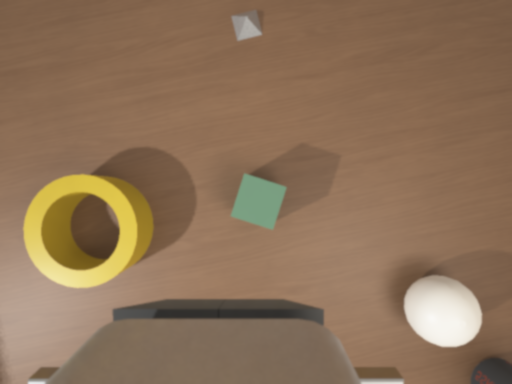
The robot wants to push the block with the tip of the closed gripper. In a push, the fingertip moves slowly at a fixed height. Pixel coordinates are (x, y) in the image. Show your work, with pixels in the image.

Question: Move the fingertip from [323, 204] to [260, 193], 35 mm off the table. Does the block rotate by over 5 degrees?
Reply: Center of mass: [258, 200]
Looking along the push, its line passes 7 mm right of the center of mass.
Pushing on the right turns it counterclockwise.
Answer: Yes
